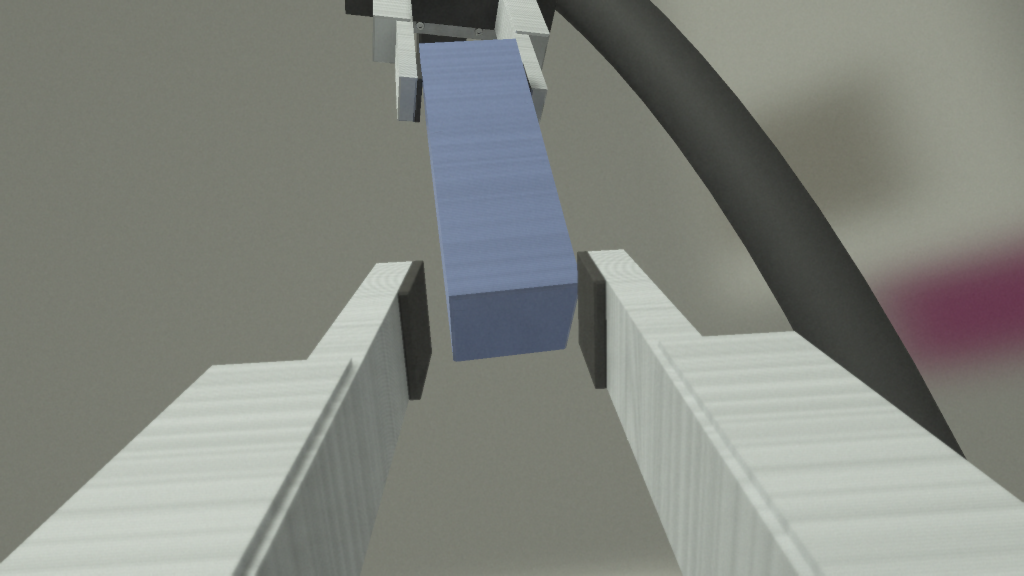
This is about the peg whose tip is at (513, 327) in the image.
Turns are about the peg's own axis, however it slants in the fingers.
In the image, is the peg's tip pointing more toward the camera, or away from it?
toward

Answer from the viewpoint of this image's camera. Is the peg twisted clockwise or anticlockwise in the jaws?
anticlockwise

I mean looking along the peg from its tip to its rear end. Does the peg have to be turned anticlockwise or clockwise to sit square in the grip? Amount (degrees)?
clockwise, 8°

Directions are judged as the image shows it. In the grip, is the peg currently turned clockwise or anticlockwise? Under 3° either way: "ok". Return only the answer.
anticlockwise
